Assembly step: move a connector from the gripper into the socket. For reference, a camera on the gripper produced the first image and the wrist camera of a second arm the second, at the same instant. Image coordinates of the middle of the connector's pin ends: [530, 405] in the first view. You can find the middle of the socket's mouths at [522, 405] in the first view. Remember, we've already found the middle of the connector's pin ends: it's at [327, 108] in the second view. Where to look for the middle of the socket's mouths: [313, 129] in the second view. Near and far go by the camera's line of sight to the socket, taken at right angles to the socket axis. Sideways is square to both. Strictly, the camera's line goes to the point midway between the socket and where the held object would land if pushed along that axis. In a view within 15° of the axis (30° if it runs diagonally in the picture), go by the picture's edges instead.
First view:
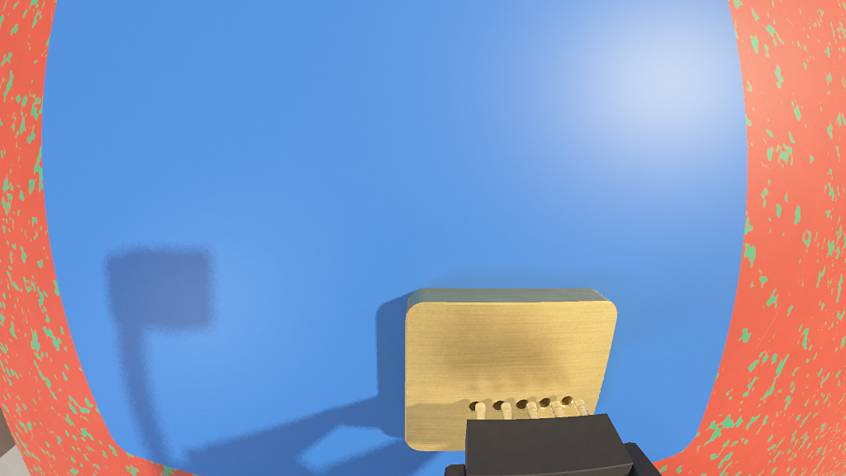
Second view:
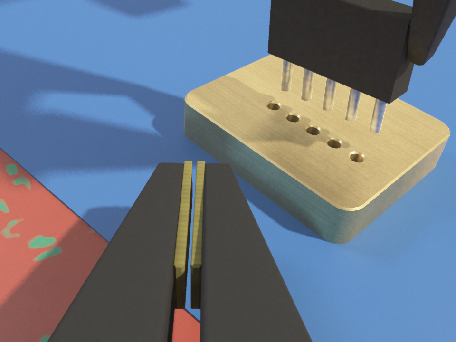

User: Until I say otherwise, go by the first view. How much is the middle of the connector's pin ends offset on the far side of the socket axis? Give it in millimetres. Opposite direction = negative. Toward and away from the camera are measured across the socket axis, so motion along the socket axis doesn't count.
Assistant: -3.7
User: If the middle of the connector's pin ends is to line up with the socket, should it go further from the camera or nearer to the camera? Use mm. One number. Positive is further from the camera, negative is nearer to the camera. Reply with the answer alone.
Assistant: 3.7
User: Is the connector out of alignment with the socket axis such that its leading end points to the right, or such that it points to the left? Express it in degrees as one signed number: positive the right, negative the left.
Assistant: 5
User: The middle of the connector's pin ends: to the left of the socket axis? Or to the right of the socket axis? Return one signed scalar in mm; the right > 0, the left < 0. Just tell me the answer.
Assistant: 2.3
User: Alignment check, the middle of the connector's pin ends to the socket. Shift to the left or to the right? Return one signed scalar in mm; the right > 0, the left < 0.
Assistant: -2.3
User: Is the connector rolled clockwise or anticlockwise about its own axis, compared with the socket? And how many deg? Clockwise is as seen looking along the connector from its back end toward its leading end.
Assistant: 1° anticlockwise
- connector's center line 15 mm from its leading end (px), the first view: [539, 436]
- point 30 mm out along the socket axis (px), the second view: [334, 39]
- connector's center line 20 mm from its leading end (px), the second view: [337, 45]
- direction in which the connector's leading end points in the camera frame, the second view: [-0.01, 0.78, 0.63]
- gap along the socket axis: 6.3 mm
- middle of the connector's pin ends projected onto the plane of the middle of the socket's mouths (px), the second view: [323, 125]
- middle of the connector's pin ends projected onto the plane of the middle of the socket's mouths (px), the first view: [526, 394]
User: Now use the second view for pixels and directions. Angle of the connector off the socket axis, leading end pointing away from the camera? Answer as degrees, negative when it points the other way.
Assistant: -2
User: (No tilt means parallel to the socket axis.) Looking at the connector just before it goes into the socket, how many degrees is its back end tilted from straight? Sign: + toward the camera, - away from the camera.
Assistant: -2°
